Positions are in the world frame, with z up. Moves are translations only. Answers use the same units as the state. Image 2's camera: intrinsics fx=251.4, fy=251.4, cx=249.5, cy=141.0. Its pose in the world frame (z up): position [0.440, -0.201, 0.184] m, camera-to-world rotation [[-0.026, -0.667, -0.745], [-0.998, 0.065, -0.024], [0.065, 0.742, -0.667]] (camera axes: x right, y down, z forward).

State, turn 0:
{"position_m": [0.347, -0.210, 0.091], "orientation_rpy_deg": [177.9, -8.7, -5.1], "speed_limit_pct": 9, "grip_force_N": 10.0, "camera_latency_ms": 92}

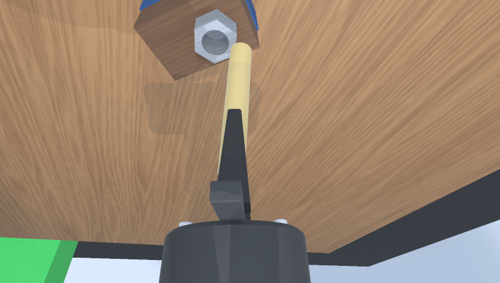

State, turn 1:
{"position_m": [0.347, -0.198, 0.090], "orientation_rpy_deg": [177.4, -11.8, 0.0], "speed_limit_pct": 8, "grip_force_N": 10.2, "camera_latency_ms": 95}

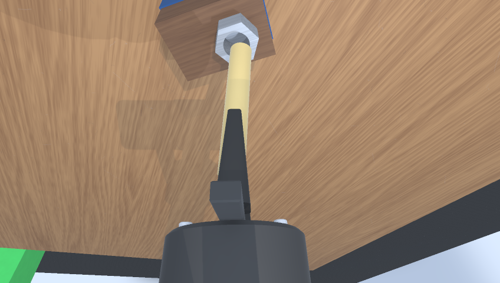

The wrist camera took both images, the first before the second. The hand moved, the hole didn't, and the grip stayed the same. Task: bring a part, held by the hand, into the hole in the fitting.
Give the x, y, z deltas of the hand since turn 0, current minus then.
[0.000, 0.012, -0.001]
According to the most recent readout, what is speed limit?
8%
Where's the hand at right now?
[0.347, -0.198, 0.090]
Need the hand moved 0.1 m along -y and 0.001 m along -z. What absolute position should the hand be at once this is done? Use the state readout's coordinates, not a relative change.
[0.347, -0.298, 0.089]
